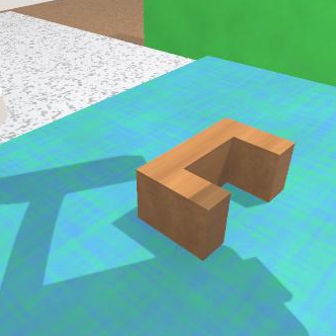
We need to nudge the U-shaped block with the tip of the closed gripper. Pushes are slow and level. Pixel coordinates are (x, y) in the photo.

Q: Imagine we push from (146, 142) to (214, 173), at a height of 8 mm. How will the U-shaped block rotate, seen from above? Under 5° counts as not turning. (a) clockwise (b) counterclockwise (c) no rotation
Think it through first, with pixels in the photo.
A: In the photo, it goes mostly right.
The center of mass is at (209, 177). Projected to the push's height, it's at (207, 187).
The push's line passes above the center of mass.
Pushing right, above the center of mass, turns it clockwise.
Answer: a
